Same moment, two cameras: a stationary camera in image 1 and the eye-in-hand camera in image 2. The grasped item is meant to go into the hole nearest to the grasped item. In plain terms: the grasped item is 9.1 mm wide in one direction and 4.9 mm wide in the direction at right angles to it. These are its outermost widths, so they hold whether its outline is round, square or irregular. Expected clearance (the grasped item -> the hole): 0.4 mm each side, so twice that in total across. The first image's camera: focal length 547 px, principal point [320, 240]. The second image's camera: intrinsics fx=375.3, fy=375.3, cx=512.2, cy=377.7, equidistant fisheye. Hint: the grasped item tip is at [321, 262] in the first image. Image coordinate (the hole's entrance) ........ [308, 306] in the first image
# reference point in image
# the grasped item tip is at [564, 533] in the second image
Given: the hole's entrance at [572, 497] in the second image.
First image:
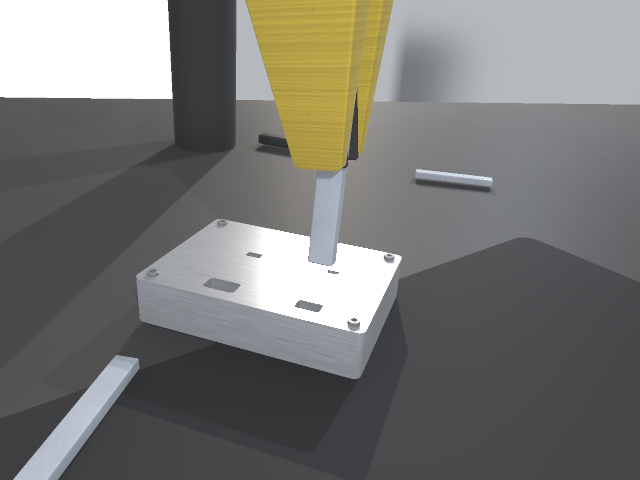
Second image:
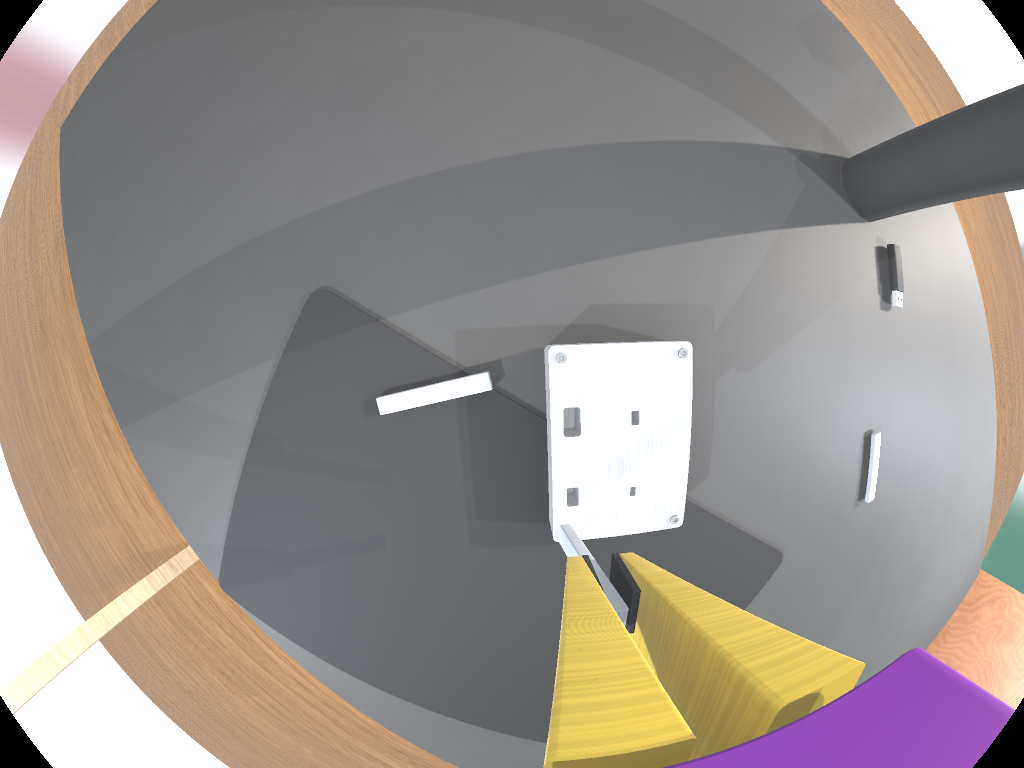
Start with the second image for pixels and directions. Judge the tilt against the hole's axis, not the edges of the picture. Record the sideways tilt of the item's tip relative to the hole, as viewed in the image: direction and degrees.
Left, 9°
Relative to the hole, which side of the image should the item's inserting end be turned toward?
Right
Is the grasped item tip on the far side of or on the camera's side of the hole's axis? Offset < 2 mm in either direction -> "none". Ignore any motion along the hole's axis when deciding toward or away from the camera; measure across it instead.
Far side
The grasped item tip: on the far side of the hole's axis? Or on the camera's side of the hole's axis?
Far side
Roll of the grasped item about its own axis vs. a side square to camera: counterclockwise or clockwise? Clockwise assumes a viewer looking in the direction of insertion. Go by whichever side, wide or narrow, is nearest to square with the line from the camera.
Clockwise
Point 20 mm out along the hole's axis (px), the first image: [311, 259]
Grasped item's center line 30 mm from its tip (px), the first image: [331, 178]
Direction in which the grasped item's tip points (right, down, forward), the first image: [-0.11, 0.96, 0.28]
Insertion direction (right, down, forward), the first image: [-0.06, 0.91, 0.42]
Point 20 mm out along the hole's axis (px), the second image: [579, 516]
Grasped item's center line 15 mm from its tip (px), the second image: [575, 550]
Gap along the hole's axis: 23.2 mm
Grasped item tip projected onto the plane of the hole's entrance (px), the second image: [558, 509]
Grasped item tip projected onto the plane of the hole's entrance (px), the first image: [317, 318]
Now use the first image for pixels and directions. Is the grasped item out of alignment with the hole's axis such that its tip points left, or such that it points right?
Left
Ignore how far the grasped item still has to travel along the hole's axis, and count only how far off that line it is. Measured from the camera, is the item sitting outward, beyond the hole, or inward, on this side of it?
Inward
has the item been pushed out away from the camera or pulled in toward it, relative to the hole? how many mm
pulled in toward the camera, 8.5 mm
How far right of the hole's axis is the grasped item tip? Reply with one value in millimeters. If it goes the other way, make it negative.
3.6
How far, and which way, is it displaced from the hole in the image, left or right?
3.6 mm right
